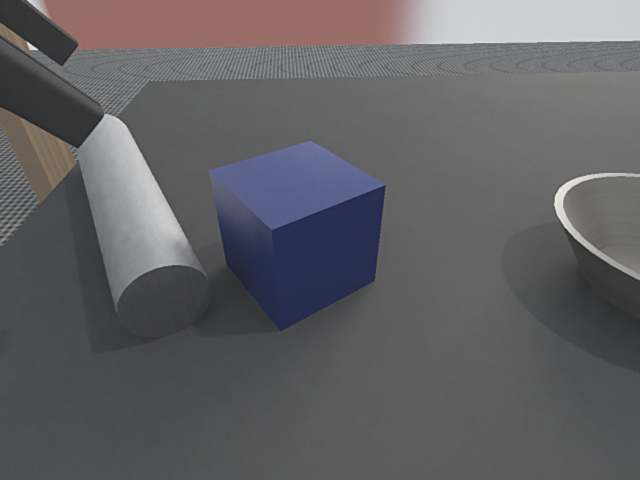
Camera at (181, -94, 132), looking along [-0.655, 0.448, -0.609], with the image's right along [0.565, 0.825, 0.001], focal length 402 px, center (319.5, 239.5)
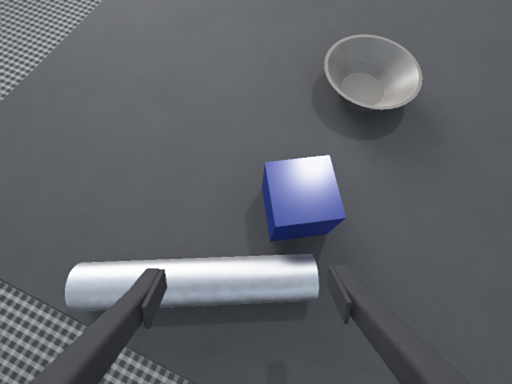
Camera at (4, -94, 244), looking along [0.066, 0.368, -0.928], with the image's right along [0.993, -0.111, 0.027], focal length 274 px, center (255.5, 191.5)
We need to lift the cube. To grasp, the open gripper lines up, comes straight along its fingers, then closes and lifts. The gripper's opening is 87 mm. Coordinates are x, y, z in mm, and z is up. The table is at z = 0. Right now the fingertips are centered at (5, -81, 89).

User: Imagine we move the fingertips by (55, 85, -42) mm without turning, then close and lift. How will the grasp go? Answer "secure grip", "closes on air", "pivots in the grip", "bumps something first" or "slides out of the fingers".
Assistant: secure grip
